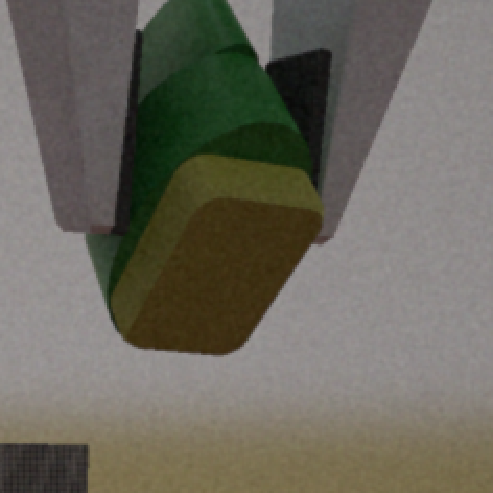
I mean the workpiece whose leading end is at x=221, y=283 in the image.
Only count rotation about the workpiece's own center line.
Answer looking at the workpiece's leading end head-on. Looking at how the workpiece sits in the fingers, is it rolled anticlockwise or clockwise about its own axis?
Clockwise
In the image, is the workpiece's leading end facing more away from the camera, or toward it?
Toward
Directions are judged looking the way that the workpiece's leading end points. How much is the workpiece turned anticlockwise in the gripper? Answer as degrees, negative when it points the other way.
5
